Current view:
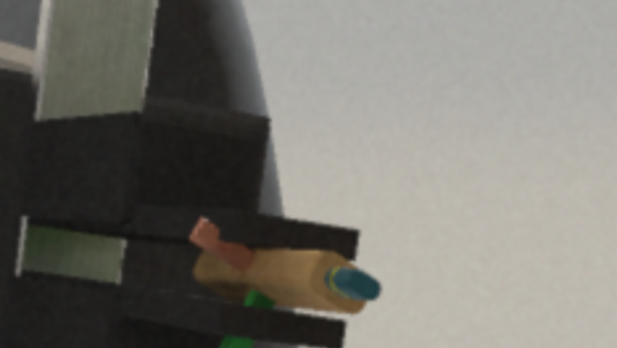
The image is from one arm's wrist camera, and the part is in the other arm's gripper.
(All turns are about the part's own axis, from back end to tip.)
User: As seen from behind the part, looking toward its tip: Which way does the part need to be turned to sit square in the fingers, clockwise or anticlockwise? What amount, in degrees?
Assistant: clockwise, 23°
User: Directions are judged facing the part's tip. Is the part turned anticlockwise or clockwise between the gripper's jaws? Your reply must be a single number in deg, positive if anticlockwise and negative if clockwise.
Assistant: -23
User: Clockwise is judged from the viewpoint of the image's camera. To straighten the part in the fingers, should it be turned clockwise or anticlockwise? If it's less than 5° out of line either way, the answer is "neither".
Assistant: anticlockwise
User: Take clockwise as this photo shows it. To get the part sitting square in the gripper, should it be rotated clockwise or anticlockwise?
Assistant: anticlockwise
